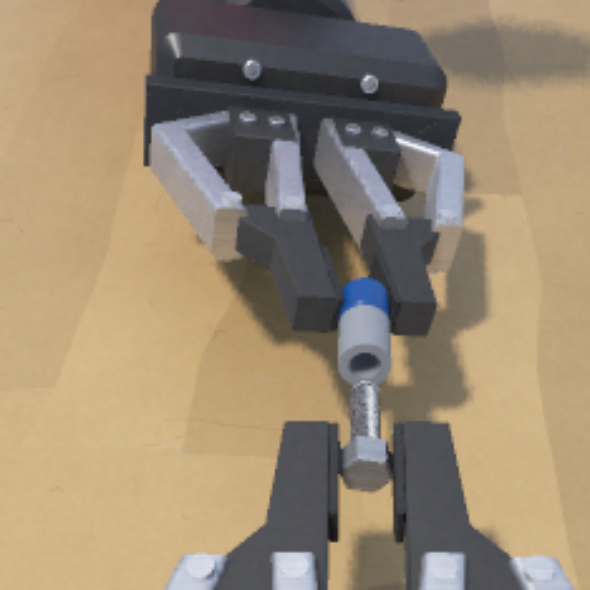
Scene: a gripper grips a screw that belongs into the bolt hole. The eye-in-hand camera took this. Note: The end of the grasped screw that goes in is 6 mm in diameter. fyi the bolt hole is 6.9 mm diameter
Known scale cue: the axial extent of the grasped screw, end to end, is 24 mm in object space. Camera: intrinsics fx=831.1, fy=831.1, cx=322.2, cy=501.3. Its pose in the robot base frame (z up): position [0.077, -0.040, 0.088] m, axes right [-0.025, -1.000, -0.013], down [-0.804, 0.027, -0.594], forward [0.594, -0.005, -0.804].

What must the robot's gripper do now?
It's lined up and straight, so push it straight in.

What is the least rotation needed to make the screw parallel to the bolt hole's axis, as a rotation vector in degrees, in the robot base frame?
[0, 0, 0]

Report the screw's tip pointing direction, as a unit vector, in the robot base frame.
[0.99, -0.05, -0.11]

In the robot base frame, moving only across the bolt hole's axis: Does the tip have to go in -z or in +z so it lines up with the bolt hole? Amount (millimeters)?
0.0 mm

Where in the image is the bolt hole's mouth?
[364, 366]

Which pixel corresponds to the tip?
[365, 392]

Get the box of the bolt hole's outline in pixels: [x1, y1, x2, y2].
[348, 352, 381, 378]

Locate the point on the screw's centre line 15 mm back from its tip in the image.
[365, 442]

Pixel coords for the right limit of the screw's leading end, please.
[379, 391]

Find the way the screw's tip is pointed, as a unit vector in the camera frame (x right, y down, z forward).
[0.03, -0.74, 0.68]

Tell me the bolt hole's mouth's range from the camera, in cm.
17.8 cm

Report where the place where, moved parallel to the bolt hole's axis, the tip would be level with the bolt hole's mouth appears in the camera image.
[364, 366]

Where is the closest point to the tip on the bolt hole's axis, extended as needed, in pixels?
[365, 392]

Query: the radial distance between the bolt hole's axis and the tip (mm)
0.0
